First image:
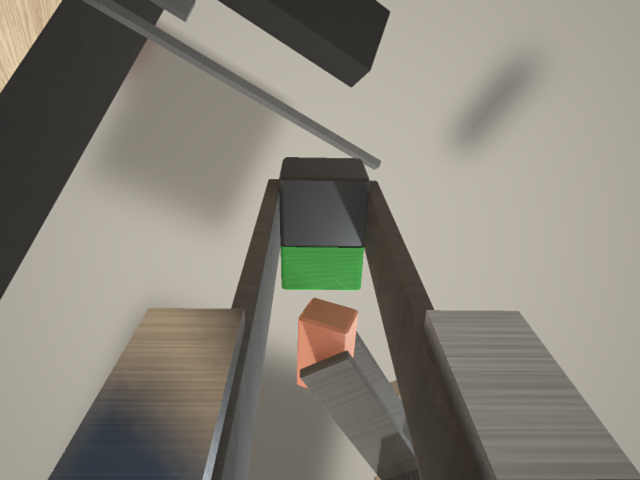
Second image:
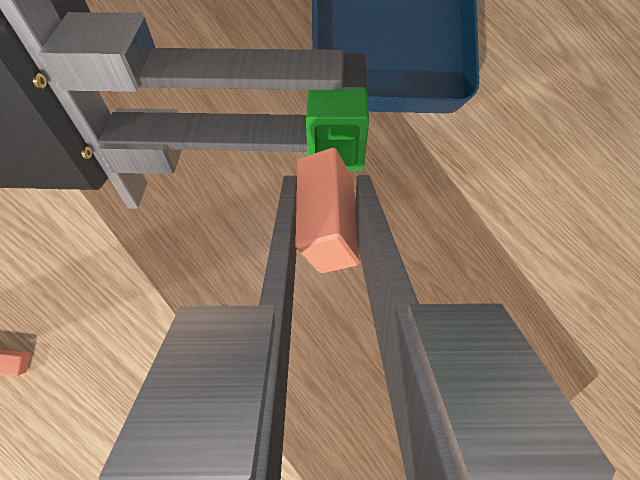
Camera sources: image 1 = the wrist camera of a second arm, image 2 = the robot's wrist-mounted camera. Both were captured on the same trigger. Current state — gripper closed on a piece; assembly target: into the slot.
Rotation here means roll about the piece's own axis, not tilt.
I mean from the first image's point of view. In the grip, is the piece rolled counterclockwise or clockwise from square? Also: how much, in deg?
clockwise, 25°
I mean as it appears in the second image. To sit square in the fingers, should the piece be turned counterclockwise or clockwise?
clockwise
